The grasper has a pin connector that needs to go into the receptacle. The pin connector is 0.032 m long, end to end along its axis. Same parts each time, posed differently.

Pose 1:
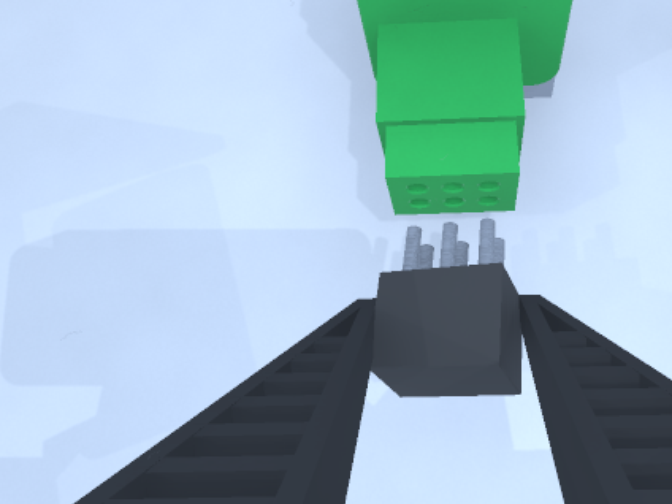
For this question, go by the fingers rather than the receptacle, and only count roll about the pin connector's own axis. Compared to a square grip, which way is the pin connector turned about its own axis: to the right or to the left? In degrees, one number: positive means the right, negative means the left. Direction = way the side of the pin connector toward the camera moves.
-17
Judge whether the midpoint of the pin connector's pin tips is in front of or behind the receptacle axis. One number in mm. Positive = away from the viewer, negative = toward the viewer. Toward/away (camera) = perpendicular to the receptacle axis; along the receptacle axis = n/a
-6
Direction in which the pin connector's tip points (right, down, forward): [0.08, -0.82, 0.56]

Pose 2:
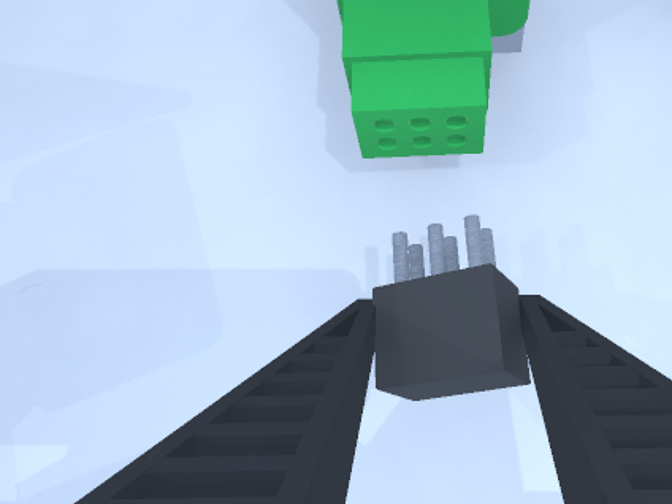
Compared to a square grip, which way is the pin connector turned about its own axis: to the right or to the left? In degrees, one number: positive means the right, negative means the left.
-22
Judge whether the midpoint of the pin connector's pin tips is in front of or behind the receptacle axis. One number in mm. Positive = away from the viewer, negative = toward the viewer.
-1
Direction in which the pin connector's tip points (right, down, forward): [-0.07, -0.89, 0.45]

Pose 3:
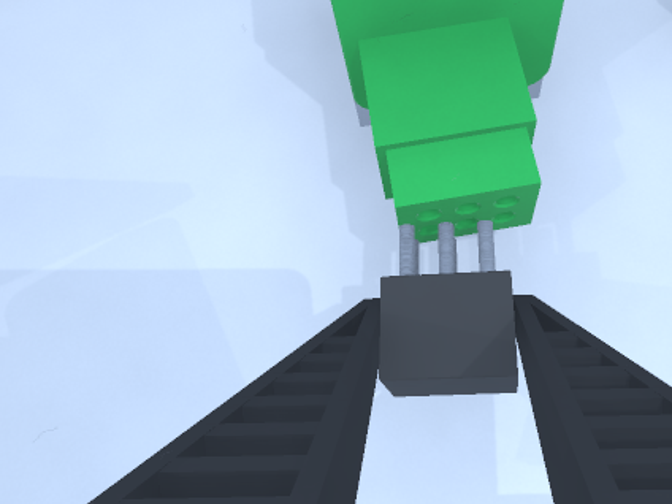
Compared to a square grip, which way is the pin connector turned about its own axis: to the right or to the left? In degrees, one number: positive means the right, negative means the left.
-4
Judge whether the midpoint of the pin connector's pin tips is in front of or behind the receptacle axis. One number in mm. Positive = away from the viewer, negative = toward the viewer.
2
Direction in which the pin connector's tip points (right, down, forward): [-0.01, -0.89, 0.45]

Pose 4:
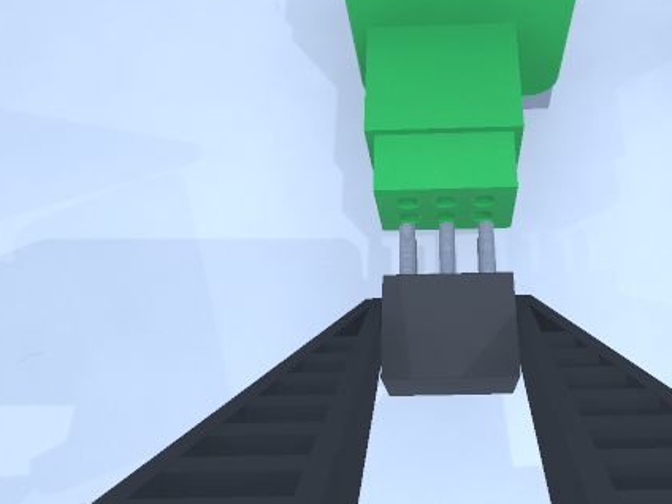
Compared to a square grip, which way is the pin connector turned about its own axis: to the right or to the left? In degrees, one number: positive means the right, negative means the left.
0
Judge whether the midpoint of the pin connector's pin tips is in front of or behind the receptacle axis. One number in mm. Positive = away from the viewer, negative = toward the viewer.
0
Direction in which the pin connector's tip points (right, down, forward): [-0.01, -0.89, 0.45]

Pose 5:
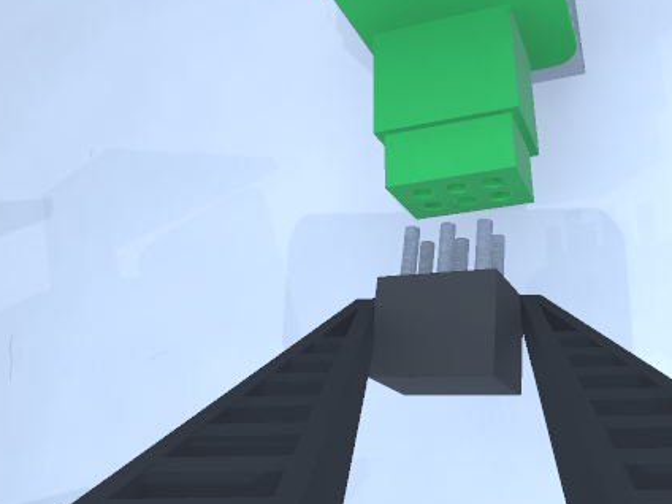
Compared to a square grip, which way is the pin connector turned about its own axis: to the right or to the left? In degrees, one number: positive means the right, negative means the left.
-21
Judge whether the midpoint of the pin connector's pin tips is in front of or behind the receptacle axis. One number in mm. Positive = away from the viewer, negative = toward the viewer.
-6
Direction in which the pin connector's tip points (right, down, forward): [0.08, -0.88, 0.46]

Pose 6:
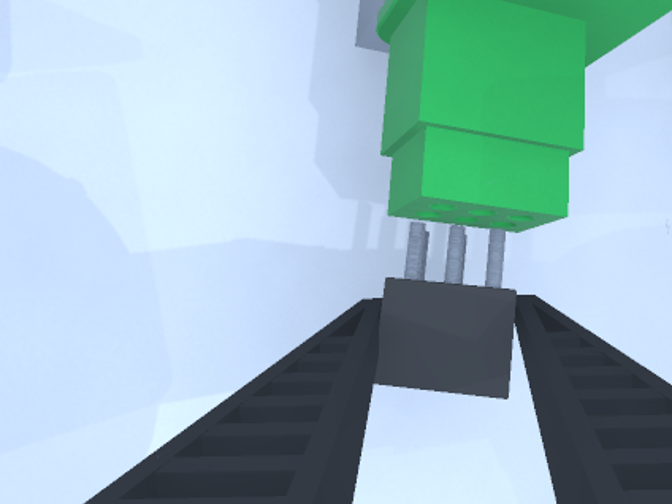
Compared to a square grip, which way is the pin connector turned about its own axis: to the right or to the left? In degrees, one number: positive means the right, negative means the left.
-4
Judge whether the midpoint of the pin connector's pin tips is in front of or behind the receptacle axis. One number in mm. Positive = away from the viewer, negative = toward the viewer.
9
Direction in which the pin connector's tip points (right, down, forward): [0.11, -0.96, 0.27]

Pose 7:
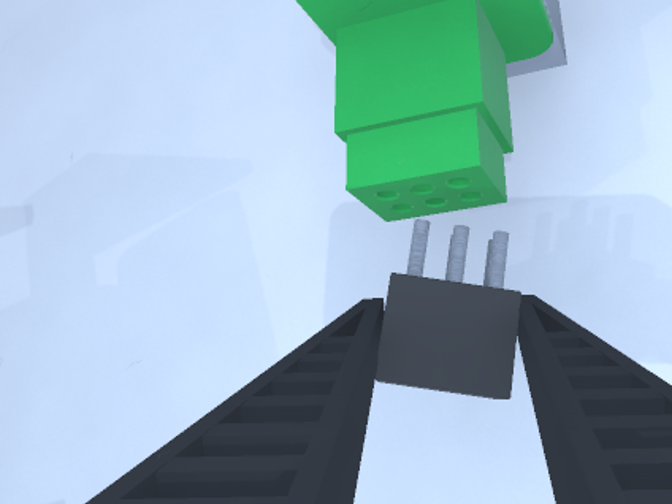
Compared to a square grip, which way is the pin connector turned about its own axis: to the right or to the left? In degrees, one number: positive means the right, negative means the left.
4
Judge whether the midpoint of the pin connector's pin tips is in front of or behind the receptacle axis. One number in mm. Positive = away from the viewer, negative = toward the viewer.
-2
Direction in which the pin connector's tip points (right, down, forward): [0.14, -0.94, 0.30]

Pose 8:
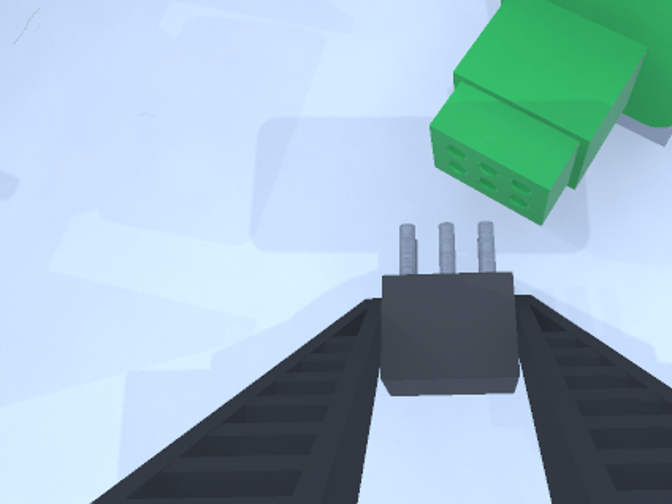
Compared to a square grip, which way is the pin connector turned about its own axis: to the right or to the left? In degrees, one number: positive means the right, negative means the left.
-1
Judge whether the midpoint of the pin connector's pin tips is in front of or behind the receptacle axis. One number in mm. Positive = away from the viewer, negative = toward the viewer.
-3
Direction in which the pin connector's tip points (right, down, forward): [-0.01, -0.89, 0.45]
